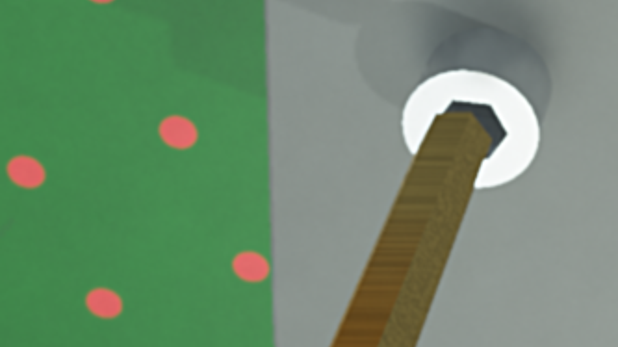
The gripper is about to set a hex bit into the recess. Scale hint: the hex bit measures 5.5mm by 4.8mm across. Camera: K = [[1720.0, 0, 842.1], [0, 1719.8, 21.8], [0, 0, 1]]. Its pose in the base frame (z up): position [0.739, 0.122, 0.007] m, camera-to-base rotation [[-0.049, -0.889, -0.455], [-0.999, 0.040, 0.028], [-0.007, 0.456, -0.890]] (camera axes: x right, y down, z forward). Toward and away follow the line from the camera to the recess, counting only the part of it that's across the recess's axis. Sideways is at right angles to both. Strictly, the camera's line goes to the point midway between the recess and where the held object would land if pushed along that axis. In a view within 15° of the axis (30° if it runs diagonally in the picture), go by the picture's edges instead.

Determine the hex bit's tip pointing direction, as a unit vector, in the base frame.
[-0.01, 0.00, -1.00]
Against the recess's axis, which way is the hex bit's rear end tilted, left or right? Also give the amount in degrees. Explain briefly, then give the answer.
Tip at [457, 137]
20 mm back along its center line: [395, 291]
If it were straight, that would be at [395, 292]
The difference has a component of 0.6 px left
At about 15.32 px/mm, that's 0.6 / 15.32 = 0.0 mm
Its rear end leans asin(0.0 / 20) = 0° that way
Answer: 0 deg
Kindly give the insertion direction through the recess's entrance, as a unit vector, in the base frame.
[0.00, 0.00, -1.00]
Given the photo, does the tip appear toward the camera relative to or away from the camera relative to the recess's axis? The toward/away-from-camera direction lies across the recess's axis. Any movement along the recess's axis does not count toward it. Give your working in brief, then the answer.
Tip at [457, 137], recess at [470, 129]
Gap along the axis ≈ 6.4 mm
Pushed straight in, it lands at [473, 96]
Its miss has a component of 32.4 px toward the camera
Scale that way ≈ 10.57 px/mm
Offset = 32.4 / 10.57 = 3.1 mm
Answer: Toward
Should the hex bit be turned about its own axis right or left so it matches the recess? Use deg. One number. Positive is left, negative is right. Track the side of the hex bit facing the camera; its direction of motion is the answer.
-7
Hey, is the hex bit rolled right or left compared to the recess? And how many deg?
7 deg left
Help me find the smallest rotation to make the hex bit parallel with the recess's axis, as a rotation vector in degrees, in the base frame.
[0, 0, 0]
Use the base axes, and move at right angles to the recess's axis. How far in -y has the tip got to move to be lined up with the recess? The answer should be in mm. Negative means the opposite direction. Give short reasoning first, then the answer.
Move right ≈ 0.8 mm, along [-0.45, -0.89, 0.00]
Move away from the camera ≈ 3.1 mm, along [-0.89, 0.45, 0.00]
y: 0.8 × -0.89 + 3.1 × 0.45 = 0.7 mm
Answer: -0.7
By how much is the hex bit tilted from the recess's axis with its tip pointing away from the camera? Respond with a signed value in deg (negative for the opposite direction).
0
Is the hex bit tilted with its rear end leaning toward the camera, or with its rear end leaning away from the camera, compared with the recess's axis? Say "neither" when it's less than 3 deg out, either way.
neither
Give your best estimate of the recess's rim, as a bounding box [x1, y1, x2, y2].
[433, 99, 507, 160]
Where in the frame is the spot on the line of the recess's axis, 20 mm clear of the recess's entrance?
[414, 274]
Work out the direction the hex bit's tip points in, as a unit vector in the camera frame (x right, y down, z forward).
[0.01, -0.45, 0.89]
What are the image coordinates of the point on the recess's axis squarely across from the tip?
[454, 171]
